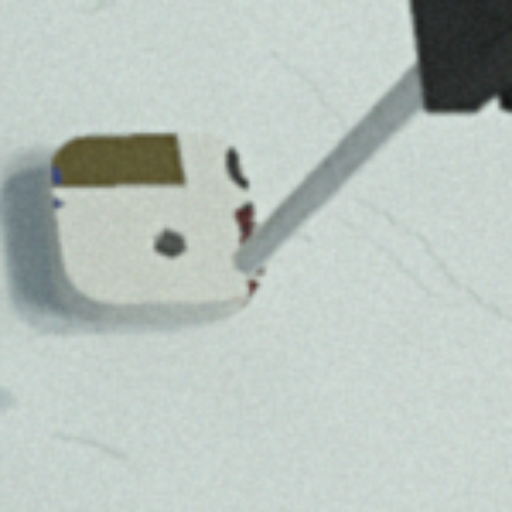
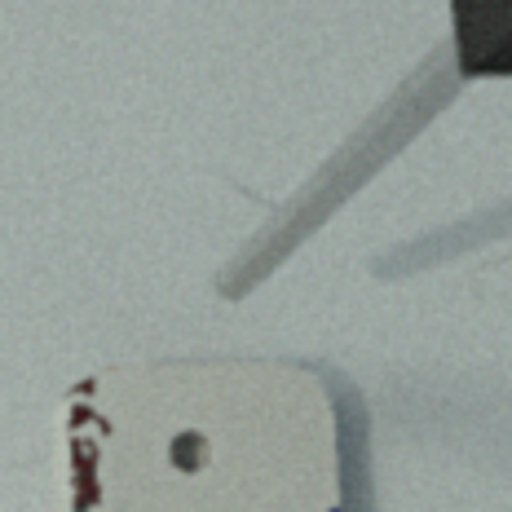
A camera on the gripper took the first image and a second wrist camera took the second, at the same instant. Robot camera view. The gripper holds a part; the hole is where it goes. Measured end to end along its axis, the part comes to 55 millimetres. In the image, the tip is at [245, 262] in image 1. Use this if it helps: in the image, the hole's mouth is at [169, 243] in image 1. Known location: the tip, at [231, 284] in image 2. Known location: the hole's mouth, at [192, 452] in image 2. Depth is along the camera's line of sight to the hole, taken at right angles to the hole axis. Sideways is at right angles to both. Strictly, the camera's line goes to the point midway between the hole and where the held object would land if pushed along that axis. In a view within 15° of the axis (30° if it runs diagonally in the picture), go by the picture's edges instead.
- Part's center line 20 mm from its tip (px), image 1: [329, 177]
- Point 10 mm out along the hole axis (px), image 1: [196, 193]
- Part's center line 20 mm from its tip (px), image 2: [340, 177]
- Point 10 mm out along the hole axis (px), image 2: [237, 436]
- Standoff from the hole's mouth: 15 mm
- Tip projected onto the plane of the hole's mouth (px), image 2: [165, 321]
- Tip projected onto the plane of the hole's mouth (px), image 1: [200, 331]
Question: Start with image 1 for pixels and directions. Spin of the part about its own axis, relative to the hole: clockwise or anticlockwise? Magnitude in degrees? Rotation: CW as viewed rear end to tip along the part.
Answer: Hard to tell from this view: somewhere between 14° clockwise and 15° anticlockwise. I'd look again from closer, or from another side.
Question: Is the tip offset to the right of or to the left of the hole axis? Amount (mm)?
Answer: 8 mm right
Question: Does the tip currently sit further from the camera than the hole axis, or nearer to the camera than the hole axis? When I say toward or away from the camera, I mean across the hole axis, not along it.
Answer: Nearer
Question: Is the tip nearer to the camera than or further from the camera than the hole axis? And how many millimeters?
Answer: 8 mm nearer
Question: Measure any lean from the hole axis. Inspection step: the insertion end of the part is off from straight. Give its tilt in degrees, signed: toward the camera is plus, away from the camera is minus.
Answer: -7°
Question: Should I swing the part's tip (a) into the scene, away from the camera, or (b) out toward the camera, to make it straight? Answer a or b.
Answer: b
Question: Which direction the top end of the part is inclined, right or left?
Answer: It is inclined to the right.
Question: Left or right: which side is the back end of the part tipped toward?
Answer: Right
